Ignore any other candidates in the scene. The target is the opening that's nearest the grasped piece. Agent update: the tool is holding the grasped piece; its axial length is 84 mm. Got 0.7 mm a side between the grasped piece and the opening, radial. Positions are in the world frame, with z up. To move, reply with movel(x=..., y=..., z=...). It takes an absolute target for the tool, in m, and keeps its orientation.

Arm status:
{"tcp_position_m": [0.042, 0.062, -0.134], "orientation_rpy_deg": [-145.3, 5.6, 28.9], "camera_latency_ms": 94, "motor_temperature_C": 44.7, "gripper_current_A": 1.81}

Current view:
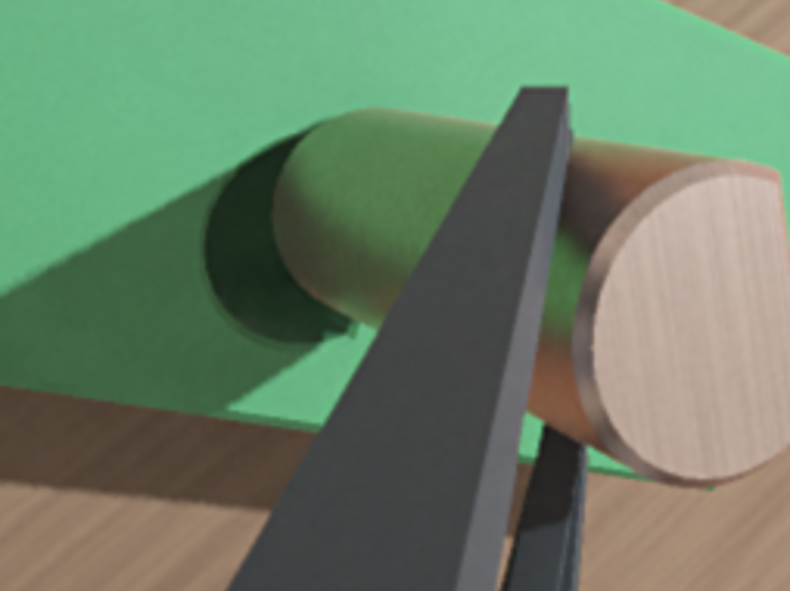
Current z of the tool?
-0.134
